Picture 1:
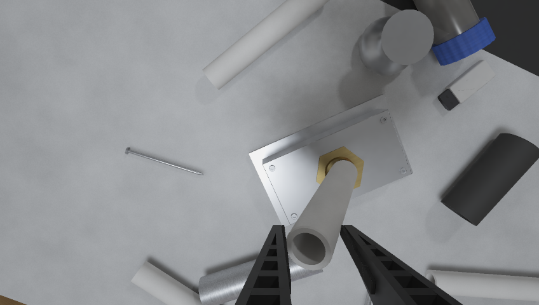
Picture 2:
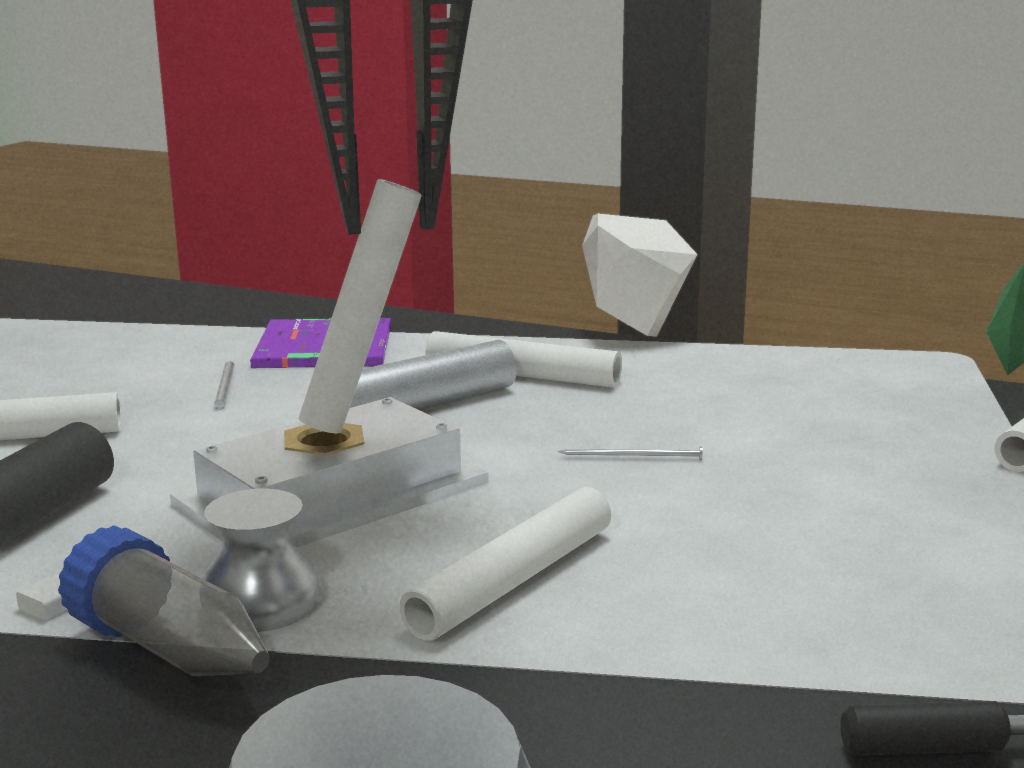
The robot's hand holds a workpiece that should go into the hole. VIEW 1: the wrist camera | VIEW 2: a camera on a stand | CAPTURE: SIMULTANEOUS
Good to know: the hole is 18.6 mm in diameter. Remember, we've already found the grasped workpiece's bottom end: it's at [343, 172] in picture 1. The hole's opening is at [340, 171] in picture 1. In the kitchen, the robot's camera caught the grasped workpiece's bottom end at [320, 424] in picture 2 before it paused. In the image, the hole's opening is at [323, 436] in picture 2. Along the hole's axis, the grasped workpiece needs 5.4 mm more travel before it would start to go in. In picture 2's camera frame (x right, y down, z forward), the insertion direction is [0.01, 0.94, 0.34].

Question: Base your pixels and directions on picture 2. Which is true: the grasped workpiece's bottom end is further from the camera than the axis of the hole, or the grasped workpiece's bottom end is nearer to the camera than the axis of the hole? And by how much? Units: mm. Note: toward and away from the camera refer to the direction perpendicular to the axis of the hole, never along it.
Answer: 0.6 mm nearer
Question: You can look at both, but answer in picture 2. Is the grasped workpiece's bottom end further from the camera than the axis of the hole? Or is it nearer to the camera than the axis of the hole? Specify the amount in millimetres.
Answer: 0.6 mm nearer
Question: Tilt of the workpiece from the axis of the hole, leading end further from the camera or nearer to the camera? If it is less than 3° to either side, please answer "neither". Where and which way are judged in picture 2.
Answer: nearer
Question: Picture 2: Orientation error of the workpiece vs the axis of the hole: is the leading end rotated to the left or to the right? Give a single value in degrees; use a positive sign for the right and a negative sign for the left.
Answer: -21
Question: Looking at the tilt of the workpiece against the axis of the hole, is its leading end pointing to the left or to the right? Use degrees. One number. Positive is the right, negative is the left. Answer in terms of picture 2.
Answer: -21
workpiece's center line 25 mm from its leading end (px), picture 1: [338, 184]
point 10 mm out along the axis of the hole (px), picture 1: [343, 175]
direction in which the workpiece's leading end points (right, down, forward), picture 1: [0.37, -0.21, 0.90]
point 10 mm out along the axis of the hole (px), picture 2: [322, 413]
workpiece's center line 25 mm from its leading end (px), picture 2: [339, 367]
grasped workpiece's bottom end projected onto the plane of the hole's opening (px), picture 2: [320, 436]
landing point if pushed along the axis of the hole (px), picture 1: [341, 171]
